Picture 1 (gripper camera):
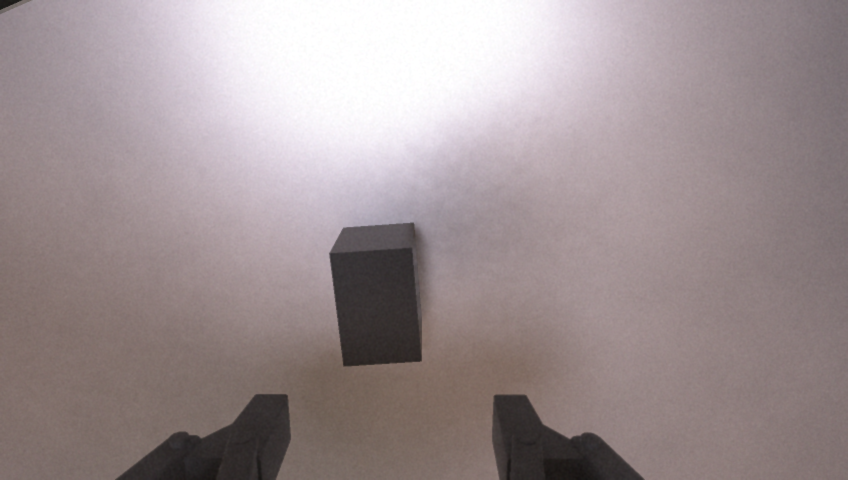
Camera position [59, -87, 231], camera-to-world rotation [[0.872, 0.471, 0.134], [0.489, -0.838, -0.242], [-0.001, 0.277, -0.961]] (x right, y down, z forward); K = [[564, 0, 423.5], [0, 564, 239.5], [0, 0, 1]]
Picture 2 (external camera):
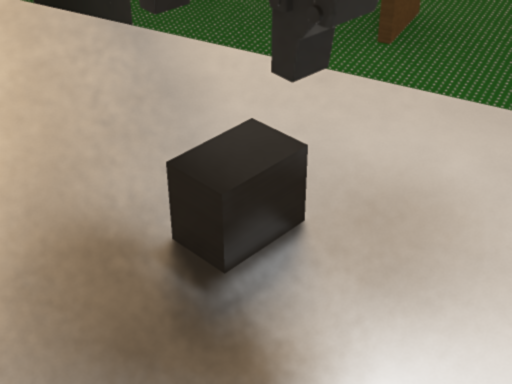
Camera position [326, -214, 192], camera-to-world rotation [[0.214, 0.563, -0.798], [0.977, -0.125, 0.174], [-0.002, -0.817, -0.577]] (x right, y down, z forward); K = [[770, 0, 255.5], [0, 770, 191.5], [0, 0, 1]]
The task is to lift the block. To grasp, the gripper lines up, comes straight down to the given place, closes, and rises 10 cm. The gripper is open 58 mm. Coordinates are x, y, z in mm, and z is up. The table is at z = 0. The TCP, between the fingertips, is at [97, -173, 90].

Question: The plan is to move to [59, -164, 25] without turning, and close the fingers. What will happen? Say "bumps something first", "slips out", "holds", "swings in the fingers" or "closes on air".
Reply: bumps something first

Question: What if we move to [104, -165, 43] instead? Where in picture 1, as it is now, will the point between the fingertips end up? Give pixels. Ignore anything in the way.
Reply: [426, 334]
